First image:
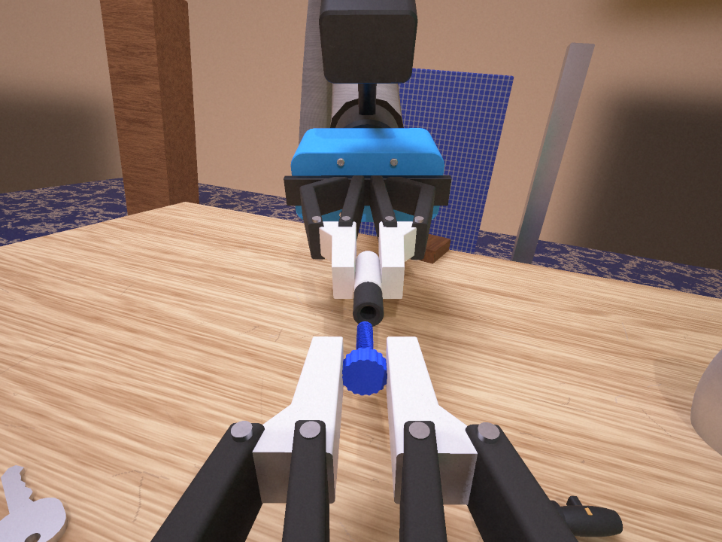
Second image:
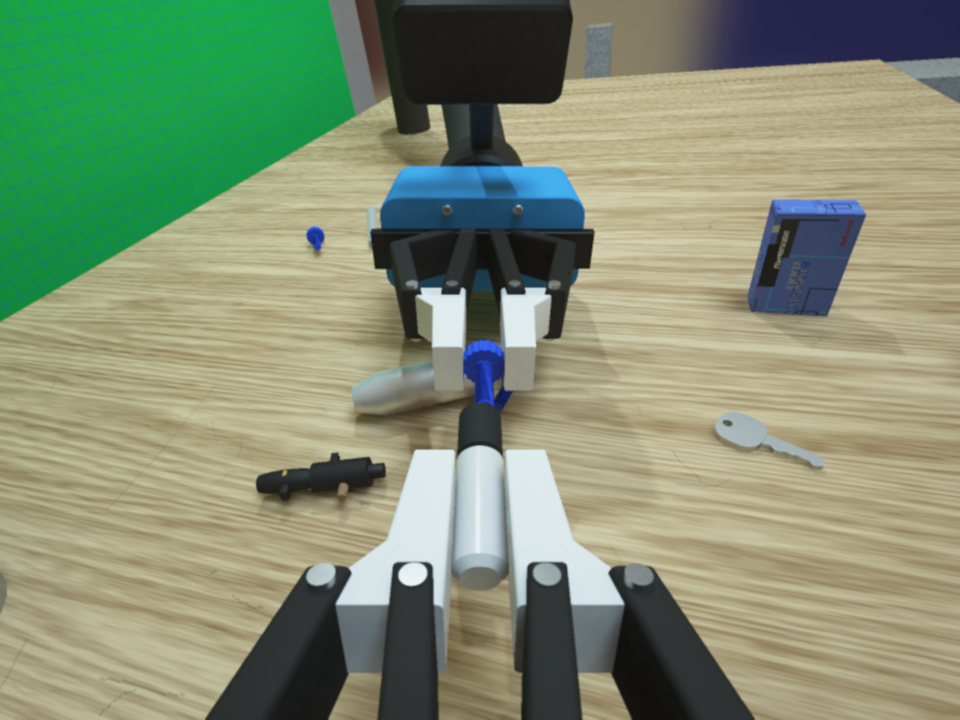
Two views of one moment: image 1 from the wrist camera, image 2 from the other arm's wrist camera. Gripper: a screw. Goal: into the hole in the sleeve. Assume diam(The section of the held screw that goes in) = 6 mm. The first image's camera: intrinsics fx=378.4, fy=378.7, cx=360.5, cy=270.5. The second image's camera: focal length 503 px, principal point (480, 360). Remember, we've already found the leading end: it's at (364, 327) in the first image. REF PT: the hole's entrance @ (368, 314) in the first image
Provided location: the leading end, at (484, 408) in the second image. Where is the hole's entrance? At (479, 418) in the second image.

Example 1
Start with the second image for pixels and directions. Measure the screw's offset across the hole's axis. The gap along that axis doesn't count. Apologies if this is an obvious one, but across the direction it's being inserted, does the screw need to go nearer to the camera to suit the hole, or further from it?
nearer

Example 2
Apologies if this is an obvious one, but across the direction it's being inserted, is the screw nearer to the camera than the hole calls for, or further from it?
further

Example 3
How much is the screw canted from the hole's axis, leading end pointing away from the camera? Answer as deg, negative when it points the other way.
0
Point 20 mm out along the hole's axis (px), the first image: (368, 347)
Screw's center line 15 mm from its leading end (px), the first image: (364, 353)
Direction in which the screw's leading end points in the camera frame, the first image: [0.01, -0.44, 0.90]
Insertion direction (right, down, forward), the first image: [0.01, -0.44, 0.90]
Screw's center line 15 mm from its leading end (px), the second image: (484, 378)
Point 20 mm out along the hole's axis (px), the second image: (479, 376)
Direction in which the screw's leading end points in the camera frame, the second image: [0.00, 0.56, -0.83]
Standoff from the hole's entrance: 6.2 mm
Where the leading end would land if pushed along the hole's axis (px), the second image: (484, 422)
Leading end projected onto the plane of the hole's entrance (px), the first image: (364, 318)
